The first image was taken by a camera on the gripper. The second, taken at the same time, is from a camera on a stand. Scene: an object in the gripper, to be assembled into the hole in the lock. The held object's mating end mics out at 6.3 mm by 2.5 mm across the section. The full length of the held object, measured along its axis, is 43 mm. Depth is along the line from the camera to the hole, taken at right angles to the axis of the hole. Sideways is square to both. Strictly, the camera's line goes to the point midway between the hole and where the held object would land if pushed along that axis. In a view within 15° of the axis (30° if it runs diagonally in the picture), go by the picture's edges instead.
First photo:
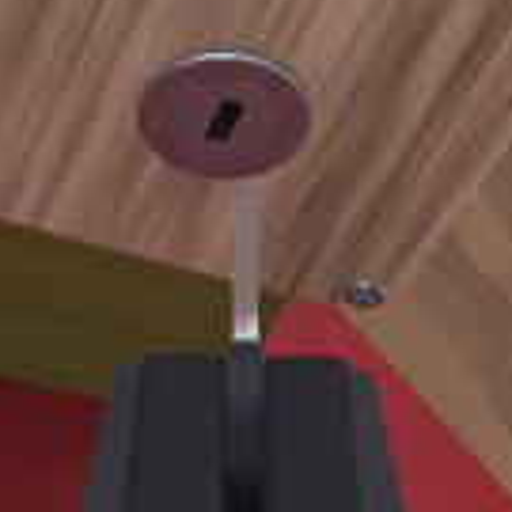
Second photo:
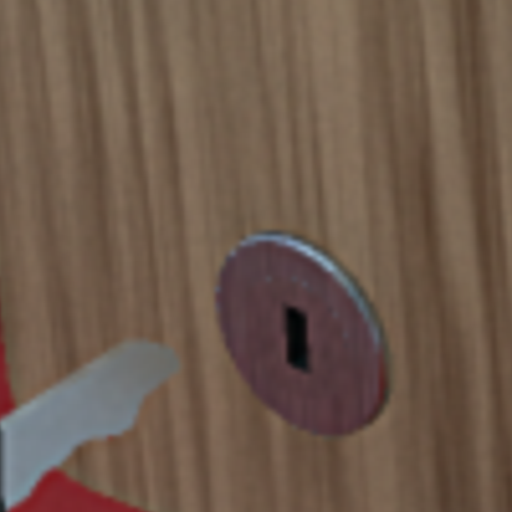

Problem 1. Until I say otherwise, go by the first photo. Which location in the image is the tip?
(247, 196)
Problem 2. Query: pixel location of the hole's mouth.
(224, 121)
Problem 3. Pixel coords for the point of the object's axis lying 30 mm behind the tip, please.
(243, 419)
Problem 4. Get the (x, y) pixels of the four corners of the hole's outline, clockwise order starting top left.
(223, 98), (246, 105), (225, 143), (203, 136)
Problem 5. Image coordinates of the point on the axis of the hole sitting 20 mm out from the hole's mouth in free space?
(221, 253)
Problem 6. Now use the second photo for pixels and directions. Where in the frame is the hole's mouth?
(297, 338)
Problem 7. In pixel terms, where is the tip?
(168, 358)
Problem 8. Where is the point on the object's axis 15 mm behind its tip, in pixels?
(51, 434)
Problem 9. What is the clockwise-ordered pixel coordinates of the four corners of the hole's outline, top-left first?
(282, 303), (305, 311), (311, 374), (288, 365)
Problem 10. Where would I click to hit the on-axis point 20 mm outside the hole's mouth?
(149, 436)
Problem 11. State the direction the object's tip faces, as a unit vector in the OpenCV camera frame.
[0.61, -0.38, 0.69]
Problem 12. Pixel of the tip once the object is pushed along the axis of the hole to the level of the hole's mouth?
(294, 276)
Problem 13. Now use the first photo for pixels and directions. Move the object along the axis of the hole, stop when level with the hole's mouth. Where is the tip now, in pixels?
(248, 83)
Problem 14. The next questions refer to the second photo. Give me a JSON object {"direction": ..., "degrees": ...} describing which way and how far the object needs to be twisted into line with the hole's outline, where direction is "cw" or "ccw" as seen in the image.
{"direction": "cw", "degrees": 21.0}
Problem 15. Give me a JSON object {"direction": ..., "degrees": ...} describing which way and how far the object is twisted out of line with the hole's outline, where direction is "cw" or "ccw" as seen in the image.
{"direction": "ccw", "degrees": 21.0}
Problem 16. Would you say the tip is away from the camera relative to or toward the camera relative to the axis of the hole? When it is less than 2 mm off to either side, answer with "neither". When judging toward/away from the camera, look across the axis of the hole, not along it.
toward
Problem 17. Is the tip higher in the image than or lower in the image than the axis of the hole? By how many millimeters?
higher, 4.8 mm
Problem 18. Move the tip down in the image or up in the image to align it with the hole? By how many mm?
down, 4.8 mm
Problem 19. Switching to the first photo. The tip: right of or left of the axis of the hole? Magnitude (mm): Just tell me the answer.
right, 2.6 mm
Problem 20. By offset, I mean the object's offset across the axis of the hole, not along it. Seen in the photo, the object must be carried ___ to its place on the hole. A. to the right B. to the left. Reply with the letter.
B
